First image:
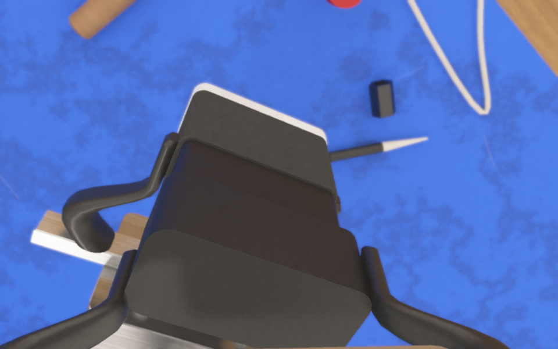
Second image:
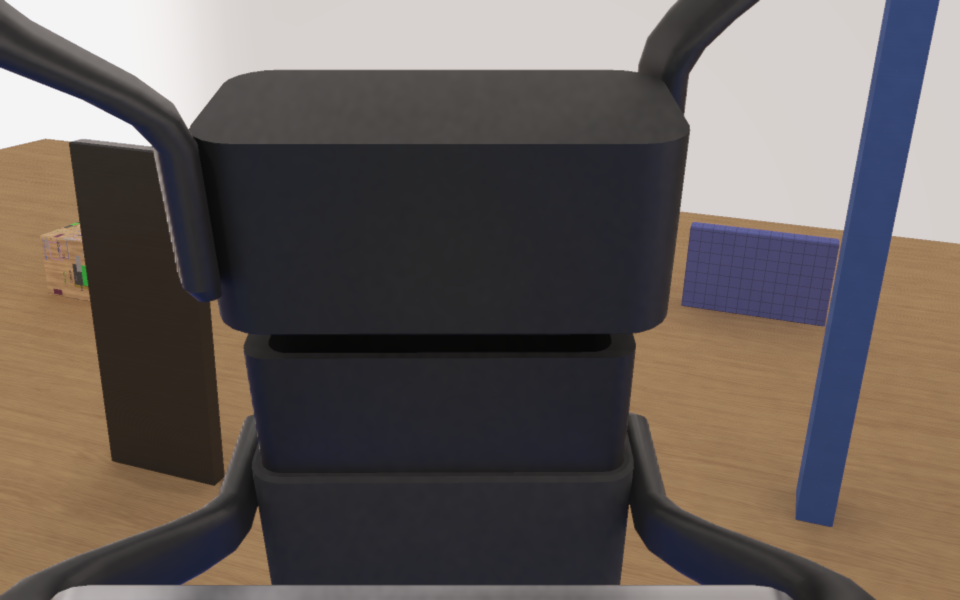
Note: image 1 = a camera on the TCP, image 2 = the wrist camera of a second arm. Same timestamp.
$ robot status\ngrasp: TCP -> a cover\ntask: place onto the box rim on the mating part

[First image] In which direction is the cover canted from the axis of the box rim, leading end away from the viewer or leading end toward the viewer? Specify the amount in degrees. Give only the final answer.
0°
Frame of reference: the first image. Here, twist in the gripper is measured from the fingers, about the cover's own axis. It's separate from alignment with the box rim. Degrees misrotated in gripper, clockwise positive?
+25°
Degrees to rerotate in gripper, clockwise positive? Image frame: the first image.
-25°
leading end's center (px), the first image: (251, 239)
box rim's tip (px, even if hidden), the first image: (249, 229)
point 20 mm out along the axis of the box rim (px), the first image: (247, 278)
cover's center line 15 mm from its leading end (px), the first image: (250, 277)
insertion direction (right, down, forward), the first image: [-0.02, -0.52, 0.86]
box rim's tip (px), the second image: (441, 313)
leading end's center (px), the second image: (445, 280)
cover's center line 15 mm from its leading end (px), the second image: (443, 172)
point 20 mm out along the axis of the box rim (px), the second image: (438, 172)
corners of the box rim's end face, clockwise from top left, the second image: (271, 275), (616, 274), (639, 357), (238, 359)
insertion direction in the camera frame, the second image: [0.00, 0.86, 0.51]
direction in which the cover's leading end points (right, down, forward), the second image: [0.00, 0.86, 0.51]
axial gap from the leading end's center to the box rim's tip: 4.7 mm
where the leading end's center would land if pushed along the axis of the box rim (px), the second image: (446, 311)
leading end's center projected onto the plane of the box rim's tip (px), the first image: (252, 228)
